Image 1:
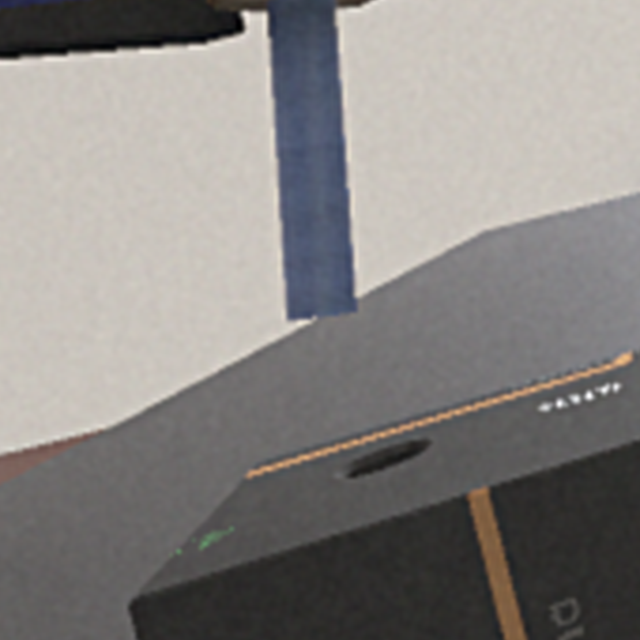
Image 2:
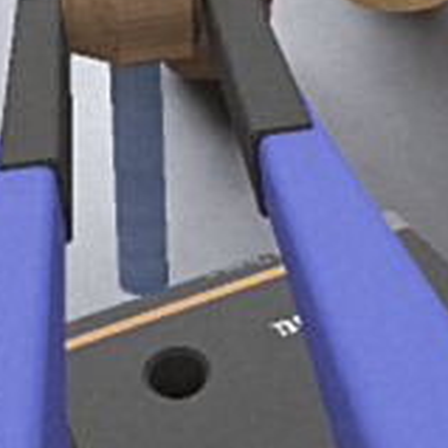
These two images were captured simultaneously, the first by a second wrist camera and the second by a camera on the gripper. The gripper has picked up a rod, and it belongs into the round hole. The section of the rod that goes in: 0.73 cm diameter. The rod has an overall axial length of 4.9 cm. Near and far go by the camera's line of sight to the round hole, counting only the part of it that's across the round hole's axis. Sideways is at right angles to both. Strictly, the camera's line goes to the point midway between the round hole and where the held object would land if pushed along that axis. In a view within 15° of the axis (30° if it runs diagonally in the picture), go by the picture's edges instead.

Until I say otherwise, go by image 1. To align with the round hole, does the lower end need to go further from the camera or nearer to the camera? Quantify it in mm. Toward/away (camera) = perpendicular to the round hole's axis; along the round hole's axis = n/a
nearer, 1.3 mm
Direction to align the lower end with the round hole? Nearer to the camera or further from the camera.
nearer
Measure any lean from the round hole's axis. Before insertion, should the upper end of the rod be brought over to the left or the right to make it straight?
left
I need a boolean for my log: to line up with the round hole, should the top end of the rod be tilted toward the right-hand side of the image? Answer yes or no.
no
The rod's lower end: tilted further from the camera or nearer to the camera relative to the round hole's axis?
nearer
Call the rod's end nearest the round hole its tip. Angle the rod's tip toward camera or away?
away
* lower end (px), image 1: (322, 316)
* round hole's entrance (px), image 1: (384, 458)
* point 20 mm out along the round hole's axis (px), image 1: (339, 284)
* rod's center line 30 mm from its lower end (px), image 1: (304, 50)
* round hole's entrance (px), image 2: (176, 372)
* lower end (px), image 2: (143, 282)
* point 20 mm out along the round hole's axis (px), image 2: (160, 262)
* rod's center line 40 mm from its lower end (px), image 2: (133, 14)
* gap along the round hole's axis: 17.0 mm
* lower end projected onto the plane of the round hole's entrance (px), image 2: (158, 375)
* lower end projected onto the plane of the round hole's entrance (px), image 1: (360, 464)
